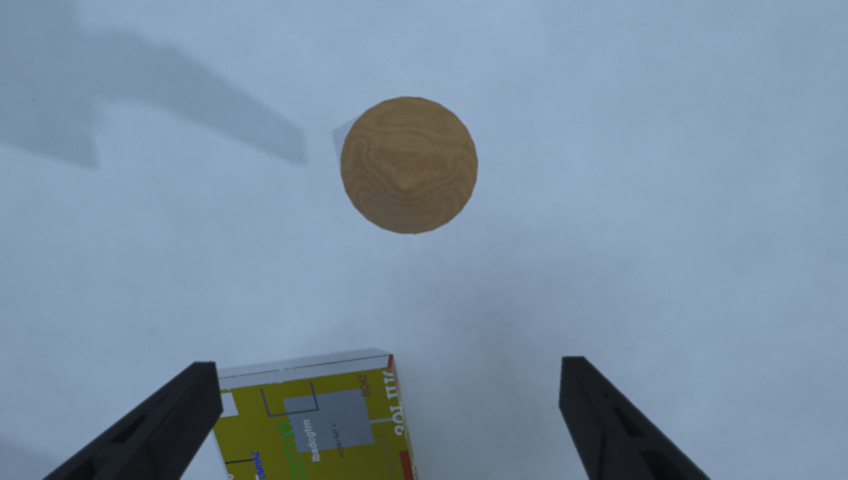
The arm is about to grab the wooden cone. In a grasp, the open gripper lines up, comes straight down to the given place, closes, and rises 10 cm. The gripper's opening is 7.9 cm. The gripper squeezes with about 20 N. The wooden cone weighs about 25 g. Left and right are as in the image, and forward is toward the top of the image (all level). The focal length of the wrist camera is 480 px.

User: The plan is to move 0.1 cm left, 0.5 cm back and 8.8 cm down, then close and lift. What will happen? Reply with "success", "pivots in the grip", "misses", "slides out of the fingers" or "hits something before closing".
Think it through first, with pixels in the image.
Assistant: Open fingertips: (307, 270) and (500, 267)
Their height above the table: 2.5 cm
Way in: clear.
Between the pads: nothing. They close 1.9 cm to the side of it.
Answer: misses

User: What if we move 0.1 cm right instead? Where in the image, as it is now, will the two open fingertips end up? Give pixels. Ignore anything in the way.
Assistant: (225, 386) and (564, 381)

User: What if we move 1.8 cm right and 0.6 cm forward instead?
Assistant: (296, 363) and (642, 358)

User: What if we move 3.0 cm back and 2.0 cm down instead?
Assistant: (261, 433) and (532, 429)
